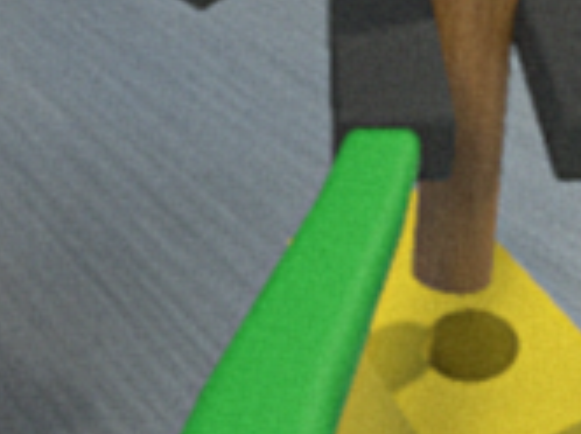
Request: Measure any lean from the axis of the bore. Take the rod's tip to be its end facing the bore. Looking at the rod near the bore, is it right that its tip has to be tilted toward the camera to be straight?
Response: No

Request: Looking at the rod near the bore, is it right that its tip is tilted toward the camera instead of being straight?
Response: Yes

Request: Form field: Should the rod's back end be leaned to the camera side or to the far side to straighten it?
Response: The back end should be leaned 15° to the camera side.

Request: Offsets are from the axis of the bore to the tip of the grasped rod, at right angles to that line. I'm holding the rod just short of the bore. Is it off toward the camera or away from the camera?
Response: It's off away from the camera.

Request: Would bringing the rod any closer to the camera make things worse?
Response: No

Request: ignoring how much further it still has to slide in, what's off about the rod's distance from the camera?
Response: it's too far

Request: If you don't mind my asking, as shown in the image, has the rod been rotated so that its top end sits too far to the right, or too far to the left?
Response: Its top end sits 9° too far to the right.

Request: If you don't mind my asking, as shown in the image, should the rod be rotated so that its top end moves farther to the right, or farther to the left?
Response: Its top end should move 9° farther to the left.

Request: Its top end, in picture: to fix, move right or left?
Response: left

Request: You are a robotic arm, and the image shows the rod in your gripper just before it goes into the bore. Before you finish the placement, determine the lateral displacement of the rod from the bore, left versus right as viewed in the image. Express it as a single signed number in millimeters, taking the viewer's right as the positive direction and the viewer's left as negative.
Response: -1.4 mm

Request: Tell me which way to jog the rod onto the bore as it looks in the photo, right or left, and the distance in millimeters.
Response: Right, 1.4 millimeters

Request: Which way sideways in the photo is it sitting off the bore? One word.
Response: left
